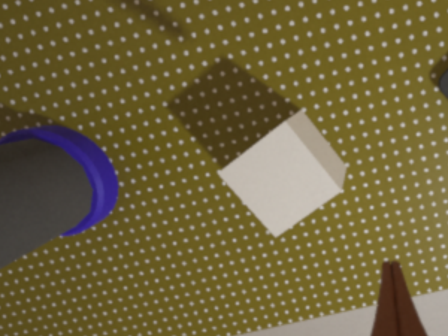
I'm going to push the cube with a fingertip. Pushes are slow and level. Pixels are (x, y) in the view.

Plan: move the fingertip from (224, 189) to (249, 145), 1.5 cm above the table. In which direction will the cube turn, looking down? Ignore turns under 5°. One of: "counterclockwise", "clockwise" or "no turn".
clockwise
